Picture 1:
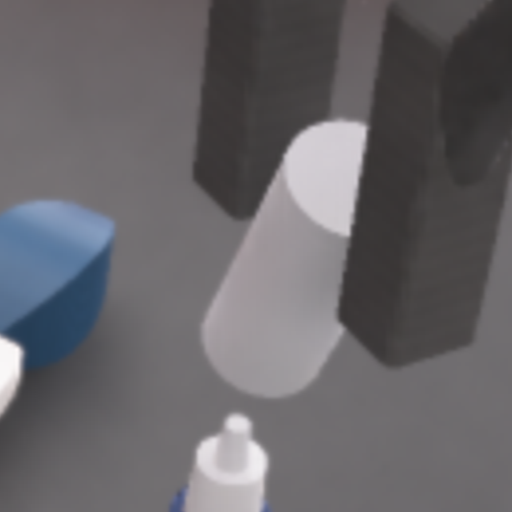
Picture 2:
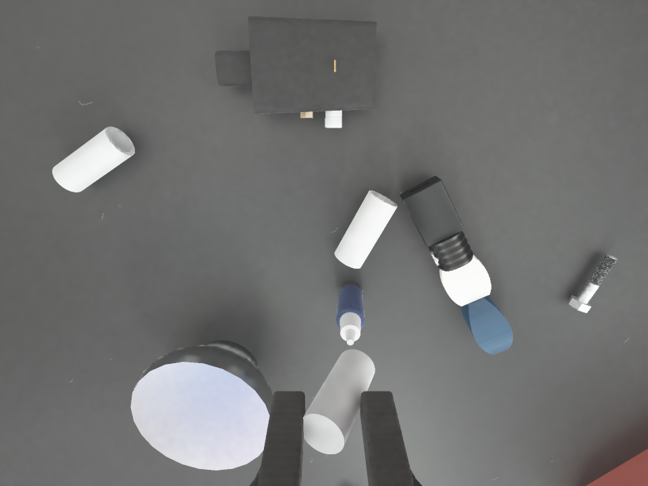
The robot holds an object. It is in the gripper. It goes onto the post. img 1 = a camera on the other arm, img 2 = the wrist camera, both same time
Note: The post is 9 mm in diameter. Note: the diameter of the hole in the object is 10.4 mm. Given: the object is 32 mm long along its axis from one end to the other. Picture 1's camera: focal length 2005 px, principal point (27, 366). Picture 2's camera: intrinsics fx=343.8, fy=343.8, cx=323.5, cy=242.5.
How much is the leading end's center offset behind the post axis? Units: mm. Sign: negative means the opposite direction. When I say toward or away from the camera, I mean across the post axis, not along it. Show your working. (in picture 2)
Picture 2: leading end at (356, 365), post at (350, 342)
Picture 1: leading end at (262, 343), post at (238, 423)
Let g be the gap along the axis, d the offset away from picture 2's camera, and s the offset to the right in picture 2
s ≈ 2.4 mm
In picture 2 it looks 8.0 mm out along the axis: 0.6 g + 0.8 d - 0.01 s = 8.0
In picture 1 it looks 1.0 mm across the axis (right is positive): 0.76 d - 0.66 s = 1.0
Solving: g = 8.8 mm, d = 3.4 mm
Answer: 3.4
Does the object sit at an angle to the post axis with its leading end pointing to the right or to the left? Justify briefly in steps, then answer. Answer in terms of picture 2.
Leading end at (356, 365)
30 mm back along its center line: (324, 427)
If it were straight, that would be at (358, 437)
The difference has a component of 33.8 px to the left
At about 3.49 px/mm, that's 33.8 / 3.49 = 9.7 mm
Its rear end leans asin(9.7 / 30) = 19° that way, so its leading end points to the right
Answer: right
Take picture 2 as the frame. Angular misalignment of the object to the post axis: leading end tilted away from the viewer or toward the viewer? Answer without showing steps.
away
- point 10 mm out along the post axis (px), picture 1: (250, 358)
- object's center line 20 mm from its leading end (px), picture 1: (315, 247)
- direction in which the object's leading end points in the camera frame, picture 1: [-0.17, 0.49, 0.86]
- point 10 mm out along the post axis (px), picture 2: (350, 359)
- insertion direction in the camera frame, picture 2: [0.07, -0.36, 0.93]
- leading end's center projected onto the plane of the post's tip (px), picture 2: (356, 349)
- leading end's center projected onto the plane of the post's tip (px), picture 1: (251, 401)
